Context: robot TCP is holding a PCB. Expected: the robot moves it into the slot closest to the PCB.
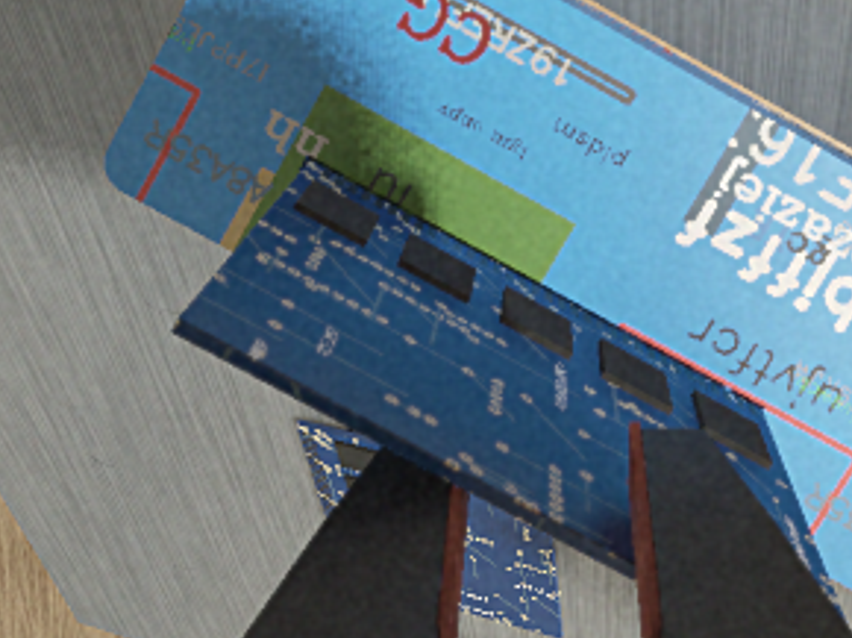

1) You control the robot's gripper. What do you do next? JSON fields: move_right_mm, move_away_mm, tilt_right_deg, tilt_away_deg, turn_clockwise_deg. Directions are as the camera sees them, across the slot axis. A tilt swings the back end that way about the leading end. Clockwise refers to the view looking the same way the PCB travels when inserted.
{"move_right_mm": -0.2, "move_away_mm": -0.1, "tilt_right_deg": 0, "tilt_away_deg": 0, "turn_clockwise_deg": 0}
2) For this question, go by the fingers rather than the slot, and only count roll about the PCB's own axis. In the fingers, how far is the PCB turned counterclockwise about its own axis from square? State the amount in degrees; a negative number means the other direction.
-30
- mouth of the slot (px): [535, 290]
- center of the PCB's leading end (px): [536, 291]
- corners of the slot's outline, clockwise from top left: [310, 155], [762, 405], [752, 420], [301, 172]
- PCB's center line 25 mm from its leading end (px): [534, 361]
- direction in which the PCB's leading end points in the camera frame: [0.00, -0.14, 0.99]
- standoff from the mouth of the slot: 0.2 mm
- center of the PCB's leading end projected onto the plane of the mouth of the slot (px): [536, 291]
